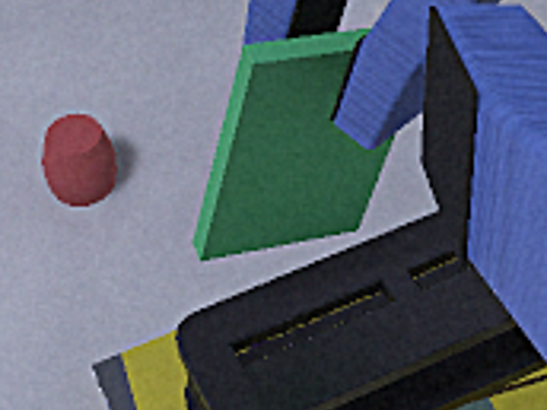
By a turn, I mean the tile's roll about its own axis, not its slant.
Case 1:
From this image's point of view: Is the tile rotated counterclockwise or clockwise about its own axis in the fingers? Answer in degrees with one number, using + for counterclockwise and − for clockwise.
-26.4

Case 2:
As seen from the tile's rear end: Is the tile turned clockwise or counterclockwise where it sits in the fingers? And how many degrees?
26.4° clockwise

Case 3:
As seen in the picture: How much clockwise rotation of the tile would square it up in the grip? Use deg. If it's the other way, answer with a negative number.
-26.4
